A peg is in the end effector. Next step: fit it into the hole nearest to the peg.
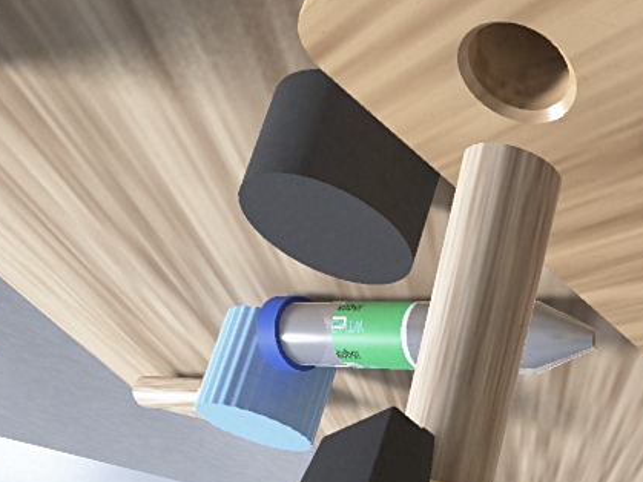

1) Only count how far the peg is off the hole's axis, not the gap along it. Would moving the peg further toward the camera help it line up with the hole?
Yes
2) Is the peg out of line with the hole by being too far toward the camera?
No
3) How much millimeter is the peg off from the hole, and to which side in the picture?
2.6 mm to the right
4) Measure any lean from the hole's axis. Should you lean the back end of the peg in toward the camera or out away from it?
toward
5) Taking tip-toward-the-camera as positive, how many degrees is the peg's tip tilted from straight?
12 degrees
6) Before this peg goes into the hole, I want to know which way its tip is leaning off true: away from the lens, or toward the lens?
Toward the lens
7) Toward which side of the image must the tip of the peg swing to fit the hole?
Right
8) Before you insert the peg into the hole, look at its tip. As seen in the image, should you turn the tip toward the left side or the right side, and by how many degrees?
The right side, 3 degrees
